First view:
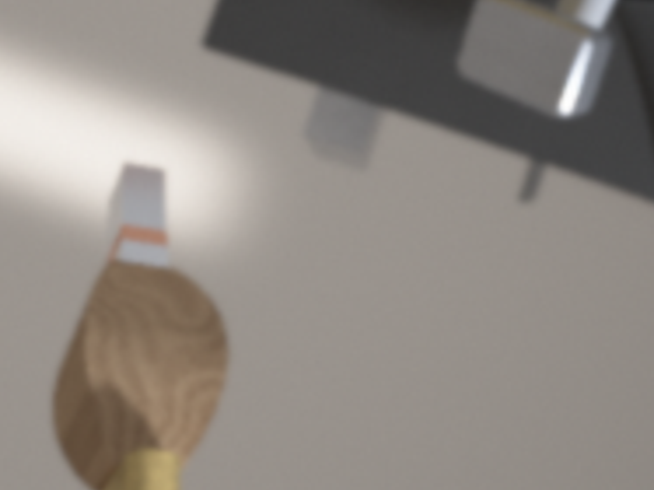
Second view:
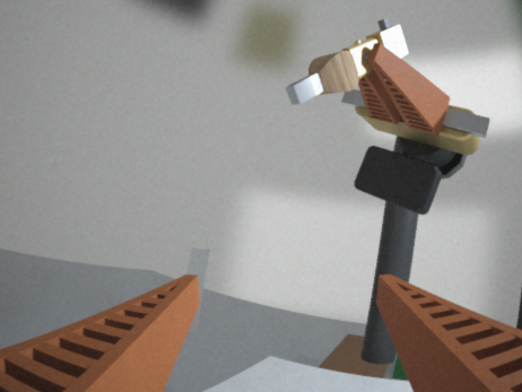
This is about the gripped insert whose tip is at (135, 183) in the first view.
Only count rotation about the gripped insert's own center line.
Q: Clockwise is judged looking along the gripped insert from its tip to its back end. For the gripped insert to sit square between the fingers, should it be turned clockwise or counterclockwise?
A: clockwise
